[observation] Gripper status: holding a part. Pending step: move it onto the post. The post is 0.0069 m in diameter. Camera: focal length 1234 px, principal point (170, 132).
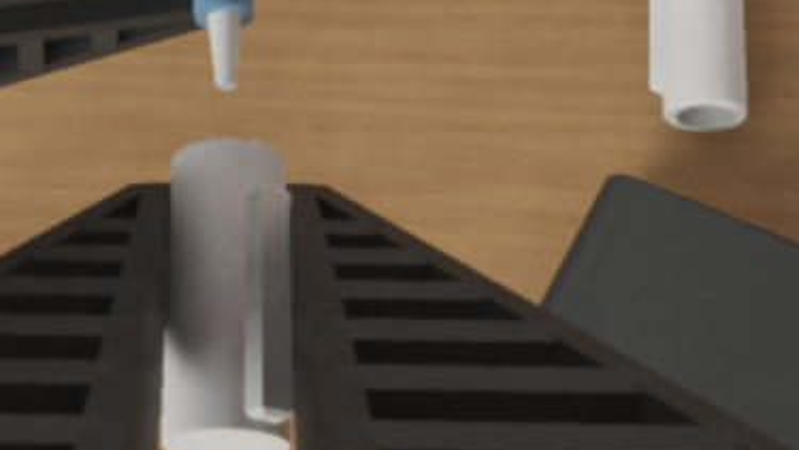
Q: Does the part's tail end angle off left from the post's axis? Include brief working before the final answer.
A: Leading end at (228, 163)
20 mm back along its center line: (226, 353)
If it were straight, that would be at (233, 361)
The difference has a component of 7.1 px left
At about 10.6 px/mm, that's 7.1 / 10.6 = 0.7 mm
Its tail end leans asin(0.7 / 20) = 2° that way, so its leading end points right
=> Yes

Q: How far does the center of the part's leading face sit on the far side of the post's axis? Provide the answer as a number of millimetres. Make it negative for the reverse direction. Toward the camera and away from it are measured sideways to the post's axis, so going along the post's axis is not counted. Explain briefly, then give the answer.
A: Leading end at (228, 163), post at (226, 86)
Gap along the axis ≈ 7.4 mm
Pushed straight on, it lands at (226, 95)
Its miss has a component of 9.1 px farther from the camera
Scale that way ≈ 3.74 px/mm
Offset = 9.1 / 3.74 = 2.4 mm
=> 2.4

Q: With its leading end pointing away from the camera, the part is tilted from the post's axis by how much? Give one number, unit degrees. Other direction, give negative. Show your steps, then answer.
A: If it were straight, the part would be seen about 71° from end-on
It's seen about 62° from end-on
Its tail end leans 71 - 62 = 9° closer to the camera, so its leading end points farther from the camera
=> 9
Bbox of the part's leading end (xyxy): [171, 135, 285, 188]
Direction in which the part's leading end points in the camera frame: [0.03, -0.87, 0.48]
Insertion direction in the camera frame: [-0.01, -0.94, 0.35]
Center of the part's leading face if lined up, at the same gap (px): (228, 155)
